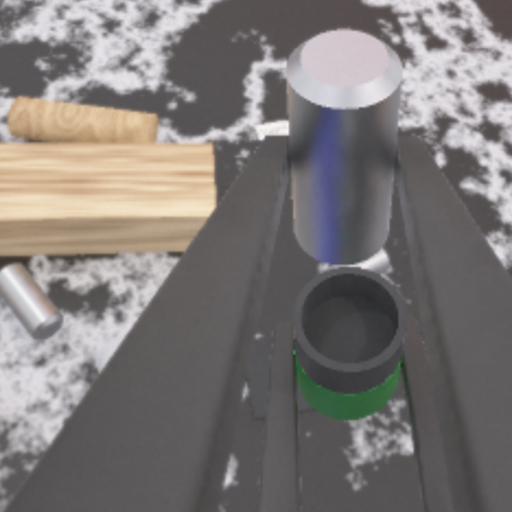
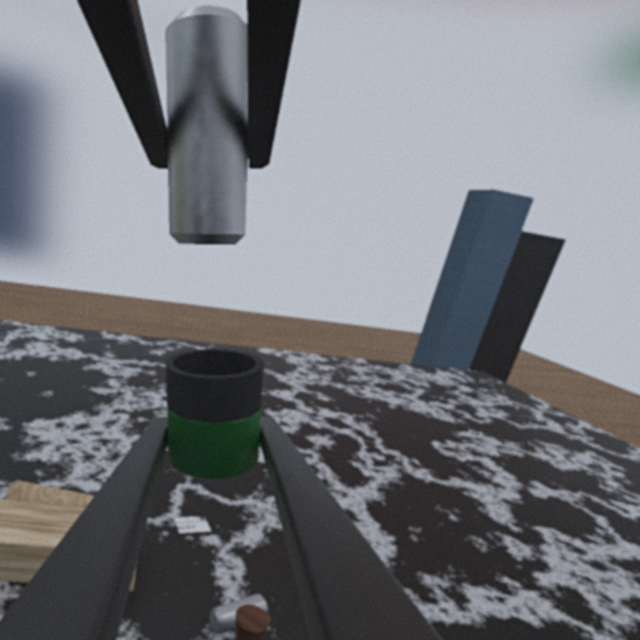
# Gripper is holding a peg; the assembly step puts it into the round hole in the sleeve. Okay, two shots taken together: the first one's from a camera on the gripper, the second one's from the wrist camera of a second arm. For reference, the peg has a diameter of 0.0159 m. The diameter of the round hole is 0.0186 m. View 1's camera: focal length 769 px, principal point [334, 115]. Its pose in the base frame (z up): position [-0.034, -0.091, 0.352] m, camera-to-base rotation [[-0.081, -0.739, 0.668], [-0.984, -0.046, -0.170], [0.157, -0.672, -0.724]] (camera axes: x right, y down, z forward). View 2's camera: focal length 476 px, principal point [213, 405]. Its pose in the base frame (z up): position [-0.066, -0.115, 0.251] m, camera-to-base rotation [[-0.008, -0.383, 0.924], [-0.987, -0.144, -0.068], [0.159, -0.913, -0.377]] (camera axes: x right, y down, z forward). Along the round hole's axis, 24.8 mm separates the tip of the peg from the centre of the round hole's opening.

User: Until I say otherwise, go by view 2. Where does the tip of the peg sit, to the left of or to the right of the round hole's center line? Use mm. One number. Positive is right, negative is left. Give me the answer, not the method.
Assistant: -1.7

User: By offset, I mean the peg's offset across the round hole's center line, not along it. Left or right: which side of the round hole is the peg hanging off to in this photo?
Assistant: left

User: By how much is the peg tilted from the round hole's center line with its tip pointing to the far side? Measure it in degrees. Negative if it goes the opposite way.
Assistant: -4

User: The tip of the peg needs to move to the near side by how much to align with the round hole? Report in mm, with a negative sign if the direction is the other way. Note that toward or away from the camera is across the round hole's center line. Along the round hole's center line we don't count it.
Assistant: 2.6

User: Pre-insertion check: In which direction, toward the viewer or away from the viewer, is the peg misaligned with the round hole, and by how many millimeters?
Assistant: Away from the viewer, 2.6 mm

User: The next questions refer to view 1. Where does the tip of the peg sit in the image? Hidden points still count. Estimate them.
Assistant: [341, 233]

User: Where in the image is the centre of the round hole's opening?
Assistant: [349, 316]

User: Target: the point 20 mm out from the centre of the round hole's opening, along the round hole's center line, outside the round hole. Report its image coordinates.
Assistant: [352, 261]

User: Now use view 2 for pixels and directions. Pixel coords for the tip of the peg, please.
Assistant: [207, 244]

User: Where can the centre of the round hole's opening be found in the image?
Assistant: [214, 362]

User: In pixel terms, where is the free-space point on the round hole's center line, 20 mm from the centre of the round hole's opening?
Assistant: [215, 270]

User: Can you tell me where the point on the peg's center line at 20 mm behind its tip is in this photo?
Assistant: [207, 136]

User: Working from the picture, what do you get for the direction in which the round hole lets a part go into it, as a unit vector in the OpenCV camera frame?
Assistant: [-0.01, 0.92, 0.39]

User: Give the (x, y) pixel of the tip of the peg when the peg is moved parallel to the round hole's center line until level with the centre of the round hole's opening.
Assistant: [206, 358]

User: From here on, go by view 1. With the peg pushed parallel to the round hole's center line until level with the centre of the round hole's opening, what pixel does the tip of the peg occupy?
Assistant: [339, 304]
